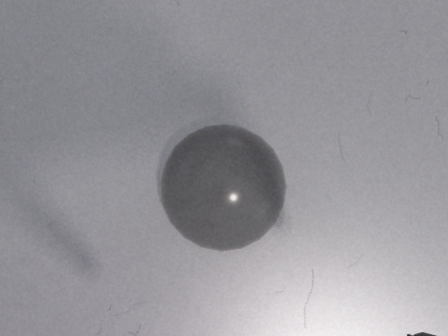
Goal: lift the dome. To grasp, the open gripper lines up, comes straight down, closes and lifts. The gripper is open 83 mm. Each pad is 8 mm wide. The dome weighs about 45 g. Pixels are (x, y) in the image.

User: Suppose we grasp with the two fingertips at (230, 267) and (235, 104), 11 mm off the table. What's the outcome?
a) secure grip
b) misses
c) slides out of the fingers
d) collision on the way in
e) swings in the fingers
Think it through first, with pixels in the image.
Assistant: Way in: clear.
The fingers overlap it by 22 mm from their tips.
Width at the pads: 61 mm
Once gripped, the pads press on it about 25° from head-on.
Weight: about 45 g
Center of mass: (223, 183), 5 mm horizontally from the middle of where it's gripped
The pads can hold that.
Answer: a
